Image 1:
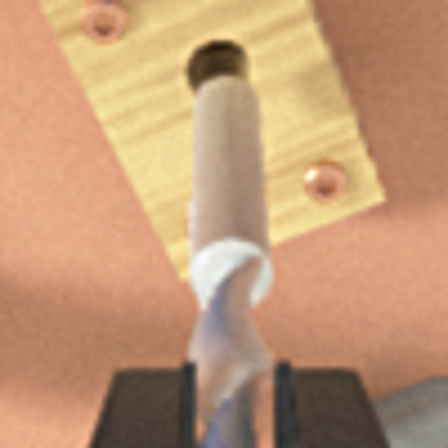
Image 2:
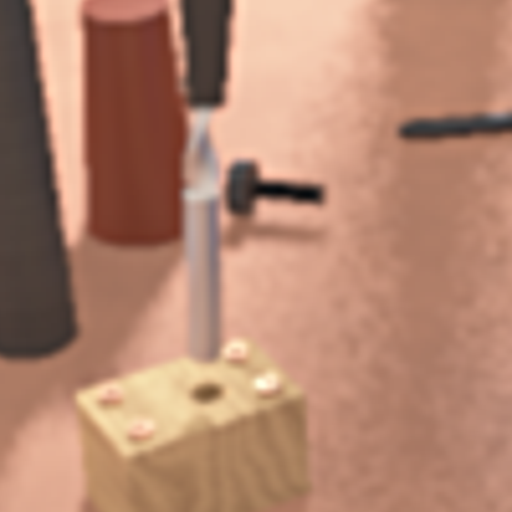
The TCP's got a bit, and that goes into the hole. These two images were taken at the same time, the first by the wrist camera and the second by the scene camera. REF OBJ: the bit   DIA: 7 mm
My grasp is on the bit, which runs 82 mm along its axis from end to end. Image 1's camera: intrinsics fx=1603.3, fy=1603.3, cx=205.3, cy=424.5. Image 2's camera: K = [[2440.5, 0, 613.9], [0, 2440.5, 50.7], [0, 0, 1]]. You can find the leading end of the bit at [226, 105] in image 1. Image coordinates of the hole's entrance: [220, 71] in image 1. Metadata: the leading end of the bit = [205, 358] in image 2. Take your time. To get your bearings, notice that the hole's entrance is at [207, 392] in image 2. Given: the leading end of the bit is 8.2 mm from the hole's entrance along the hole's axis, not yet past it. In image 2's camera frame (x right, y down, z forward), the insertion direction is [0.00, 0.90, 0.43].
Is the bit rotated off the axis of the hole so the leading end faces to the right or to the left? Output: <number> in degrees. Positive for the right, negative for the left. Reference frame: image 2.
-3

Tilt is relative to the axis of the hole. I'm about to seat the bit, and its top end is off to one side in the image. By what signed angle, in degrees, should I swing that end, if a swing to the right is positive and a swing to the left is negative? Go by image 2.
-3°

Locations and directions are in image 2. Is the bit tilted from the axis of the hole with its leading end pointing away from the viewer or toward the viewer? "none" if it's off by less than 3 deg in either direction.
Toward

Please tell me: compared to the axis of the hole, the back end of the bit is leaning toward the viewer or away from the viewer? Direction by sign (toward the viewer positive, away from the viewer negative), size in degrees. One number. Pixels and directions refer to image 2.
-4
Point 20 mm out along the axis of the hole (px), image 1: [237, 160]
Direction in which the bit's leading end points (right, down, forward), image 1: [0.00, -0.57, 0.82]
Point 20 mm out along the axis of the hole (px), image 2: [200, 308]
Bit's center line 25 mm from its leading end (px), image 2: [203, 245]
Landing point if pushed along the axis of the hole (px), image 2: [208, 392]
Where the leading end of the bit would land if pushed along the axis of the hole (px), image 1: [220, 71]
